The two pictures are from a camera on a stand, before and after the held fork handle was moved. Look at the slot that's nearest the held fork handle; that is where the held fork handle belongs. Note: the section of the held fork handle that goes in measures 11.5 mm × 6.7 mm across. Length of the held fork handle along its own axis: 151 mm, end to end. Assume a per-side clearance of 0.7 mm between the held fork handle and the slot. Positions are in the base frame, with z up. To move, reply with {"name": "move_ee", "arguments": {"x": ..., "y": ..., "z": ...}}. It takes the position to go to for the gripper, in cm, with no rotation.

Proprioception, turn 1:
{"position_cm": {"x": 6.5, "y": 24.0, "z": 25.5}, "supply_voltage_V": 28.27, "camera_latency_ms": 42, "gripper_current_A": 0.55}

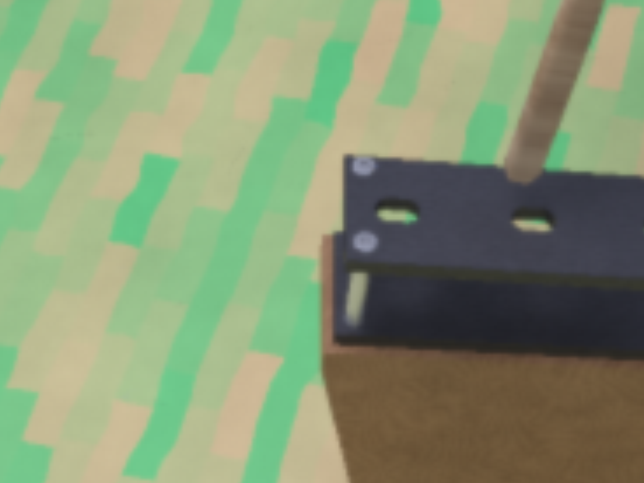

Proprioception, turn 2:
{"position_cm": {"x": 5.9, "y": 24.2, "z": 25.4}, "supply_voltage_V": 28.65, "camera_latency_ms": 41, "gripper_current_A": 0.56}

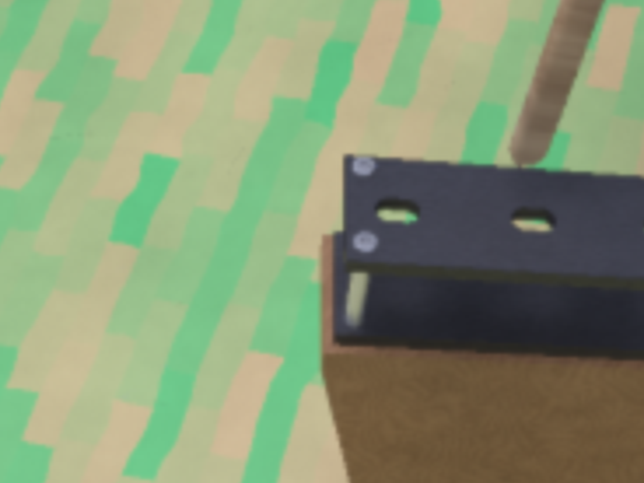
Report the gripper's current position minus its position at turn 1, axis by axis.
{"x": -0.6, "y": 0.2, "z": -0.1}

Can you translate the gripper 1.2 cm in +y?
{"name": "move_ee", "arguments": {"x": 5.9, "y": 25.4, "z": 25.4}}
